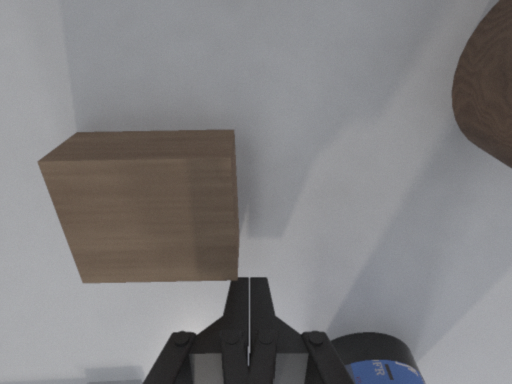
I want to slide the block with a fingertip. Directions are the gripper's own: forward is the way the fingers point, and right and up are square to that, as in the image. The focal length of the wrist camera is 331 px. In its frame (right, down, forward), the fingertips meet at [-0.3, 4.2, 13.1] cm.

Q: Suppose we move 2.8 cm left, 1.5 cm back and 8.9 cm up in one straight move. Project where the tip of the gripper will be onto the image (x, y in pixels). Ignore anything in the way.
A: [124, 67]

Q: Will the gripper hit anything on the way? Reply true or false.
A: true

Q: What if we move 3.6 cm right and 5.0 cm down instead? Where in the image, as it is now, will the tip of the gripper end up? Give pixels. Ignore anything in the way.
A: [324, 373]

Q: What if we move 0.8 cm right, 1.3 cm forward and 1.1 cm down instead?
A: [267, 294]
